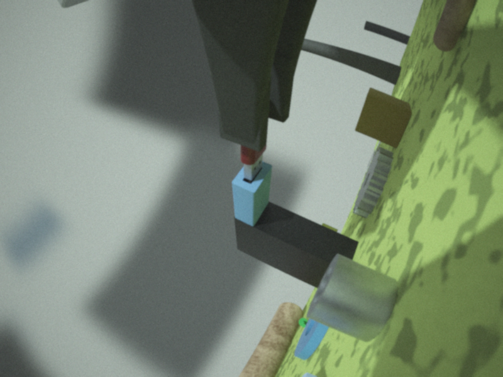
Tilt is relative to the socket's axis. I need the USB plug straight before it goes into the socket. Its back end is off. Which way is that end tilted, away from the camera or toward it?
Away from the camera.
